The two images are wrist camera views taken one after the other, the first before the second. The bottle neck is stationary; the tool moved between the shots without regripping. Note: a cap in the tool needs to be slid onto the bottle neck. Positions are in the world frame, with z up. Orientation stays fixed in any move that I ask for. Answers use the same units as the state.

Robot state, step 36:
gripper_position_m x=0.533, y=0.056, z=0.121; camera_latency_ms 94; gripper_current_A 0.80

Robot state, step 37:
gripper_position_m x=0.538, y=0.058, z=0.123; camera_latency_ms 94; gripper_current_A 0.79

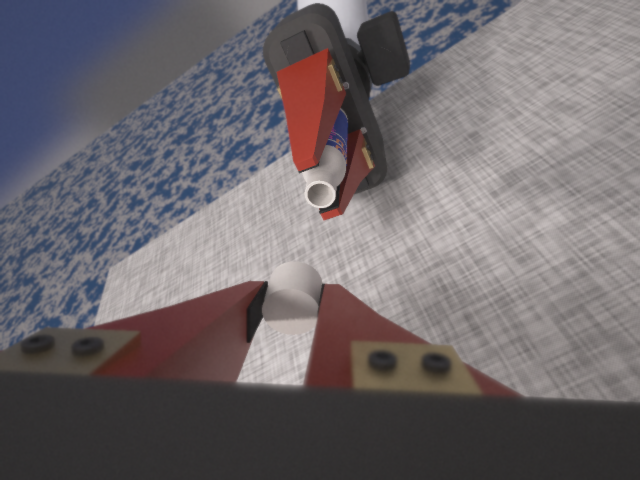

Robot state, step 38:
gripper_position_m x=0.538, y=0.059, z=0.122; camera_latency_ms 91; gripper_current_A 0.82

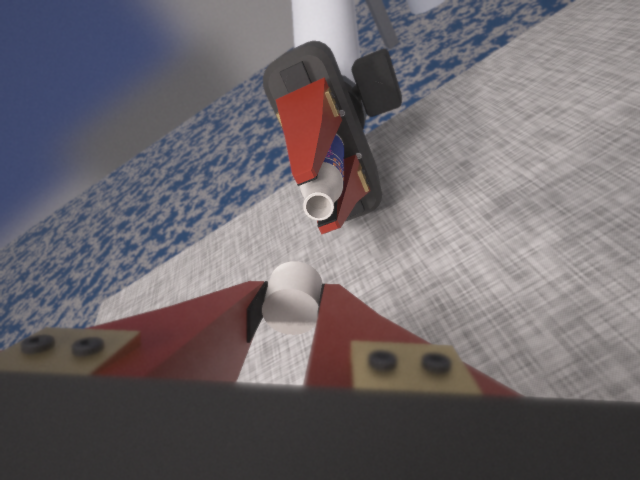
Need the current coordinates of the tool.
x=0.538, y=0.059, z=0.122
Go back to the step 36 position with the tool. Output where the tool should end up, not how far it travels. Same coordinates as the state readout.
x=0.533, y=0.056, z=0.121
